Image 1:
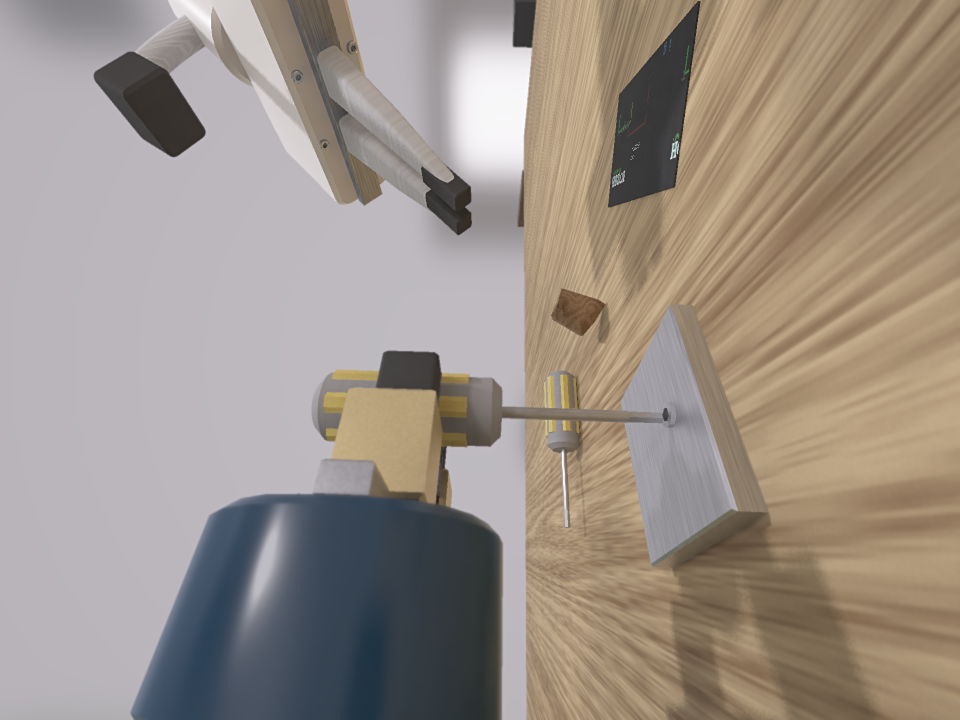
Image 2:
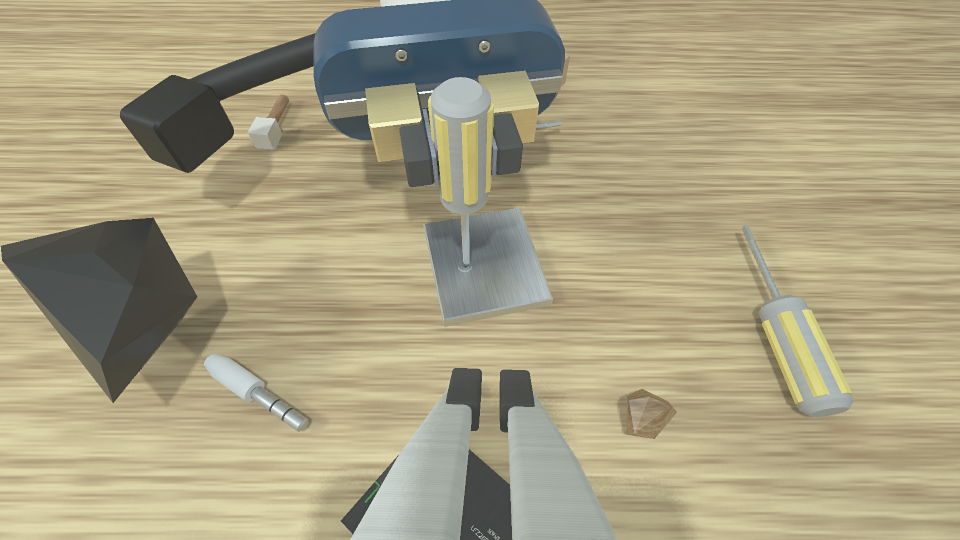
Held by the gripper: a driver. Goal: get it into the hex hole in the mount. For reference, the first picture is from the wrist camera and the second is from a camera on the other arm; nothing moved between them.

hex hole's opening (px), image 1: (665, 414)
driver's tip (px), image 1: (661, 417)
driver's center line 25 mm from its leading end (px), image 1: (577, 414)
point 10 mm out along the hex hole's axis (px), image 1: (631, 413)
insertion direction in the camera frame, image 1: [1.00, 0.03, -0.02]
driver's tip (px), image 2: (466, 262)
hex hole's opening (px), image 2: (464, 264)
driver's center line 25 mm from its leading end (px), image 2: (465, 232)
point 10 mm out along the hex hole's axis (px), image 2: (464, 253)
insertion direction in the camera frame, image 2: [-0.01, 0.54, 0.84]
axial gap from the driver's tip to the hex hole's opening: 1.1 mm
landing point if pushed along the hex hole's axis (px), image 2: (466, 263)
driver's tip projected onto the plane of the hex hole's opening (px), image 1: (664, 418)
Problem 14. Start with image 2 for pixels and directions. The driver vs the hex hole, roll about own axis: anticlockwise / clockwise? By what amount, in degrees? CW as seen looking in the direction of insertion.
Hard to tell from this view: somewhere between 15° clockwise and 19° anticlockwise. A closer look or another angle would help.
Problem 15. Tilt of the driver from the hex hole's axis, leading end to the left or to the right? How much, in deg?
0°
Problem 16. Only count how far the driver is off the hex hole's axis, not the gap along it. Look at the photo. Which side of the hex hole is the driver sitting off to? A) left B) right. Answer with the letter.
B
